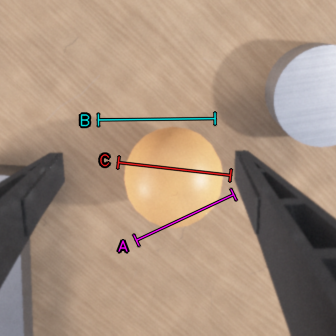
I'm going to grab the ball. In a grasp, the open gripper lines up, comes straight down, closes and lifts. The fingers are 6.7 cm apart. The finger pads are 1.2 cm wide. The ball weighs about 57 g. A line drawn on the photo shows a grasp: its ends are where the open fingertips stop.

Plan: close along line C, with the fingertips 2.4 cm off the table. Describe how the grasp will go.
It's held firmly, and lifts cleanly.
